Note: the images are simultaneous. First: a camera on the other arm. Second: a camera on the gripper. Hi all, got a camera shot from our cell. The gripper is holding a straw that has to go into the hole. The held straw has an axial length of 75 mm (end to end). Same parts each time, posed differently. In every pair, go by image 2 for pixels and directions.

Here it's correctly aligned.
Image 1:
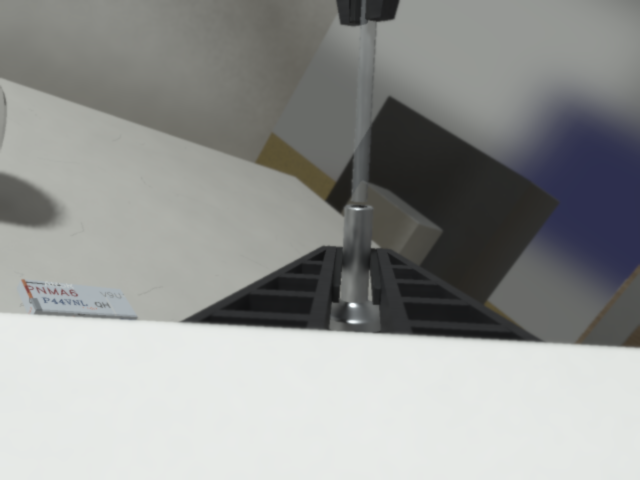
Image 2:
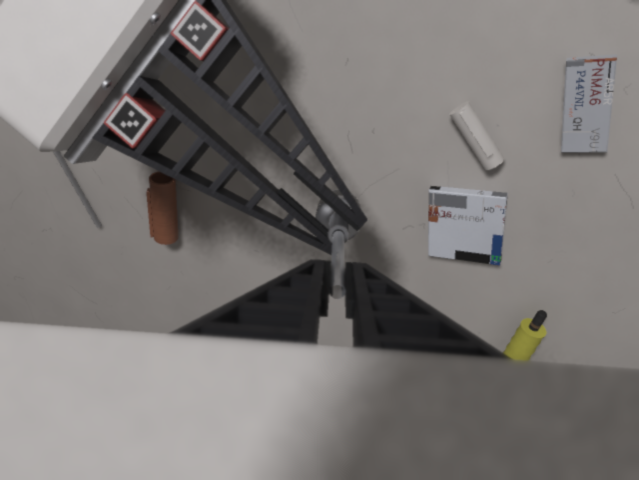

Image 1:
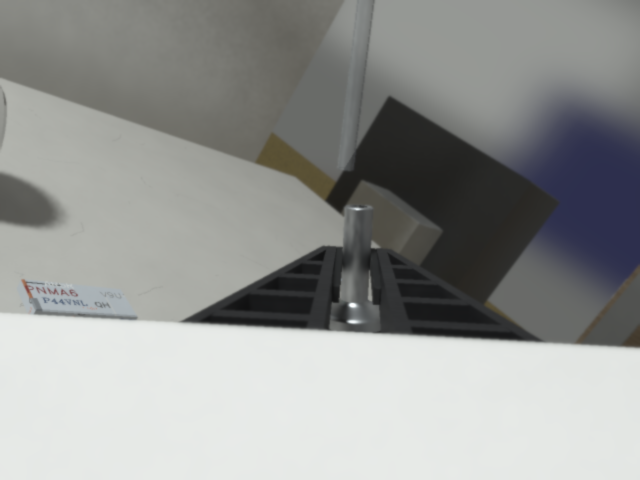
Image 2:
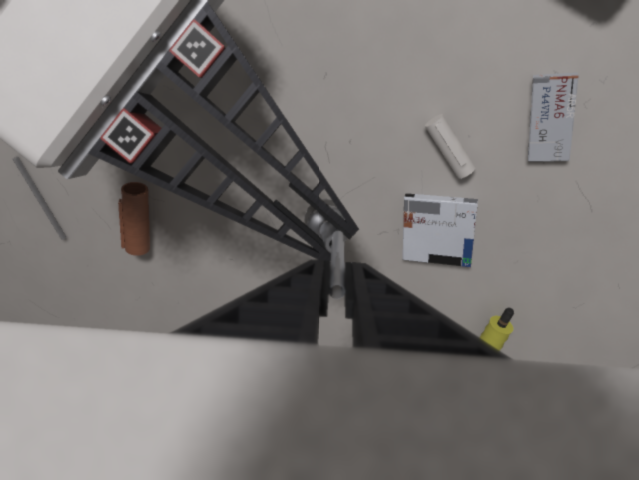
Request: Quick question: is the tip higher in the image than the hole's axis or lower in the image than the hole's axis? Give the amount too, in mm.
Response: 6.5 mm higher
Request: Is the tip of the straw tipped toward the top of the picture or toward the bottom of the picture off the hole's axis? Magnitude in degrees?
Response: 0°
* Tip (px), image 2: (338, 236)

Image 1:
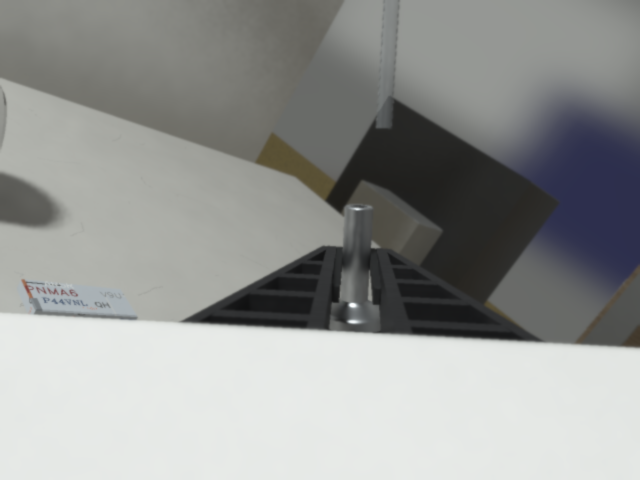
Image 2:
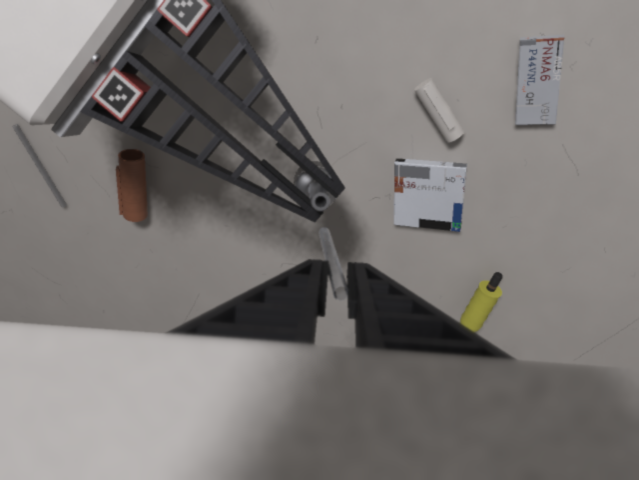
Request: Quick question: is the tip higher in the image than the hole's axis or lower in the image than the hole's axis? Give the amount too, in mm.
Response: 8.9 mm lower
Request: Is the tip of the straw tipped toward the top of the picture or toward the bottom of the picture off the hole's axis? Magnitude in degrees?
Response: 0°
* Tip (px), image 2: (324, 232)
